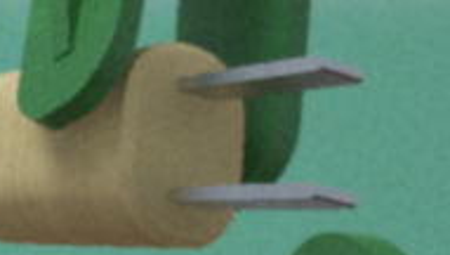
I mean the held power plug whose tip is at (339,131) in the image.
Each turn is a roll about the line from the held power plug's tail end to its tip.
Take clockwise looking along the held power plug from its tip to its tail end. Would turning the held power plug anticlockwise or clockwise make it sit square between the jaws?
Clockwise
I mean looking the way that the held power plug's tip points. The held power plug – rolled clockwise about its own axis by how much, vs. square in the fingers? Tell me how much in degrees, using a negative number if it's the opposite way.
17
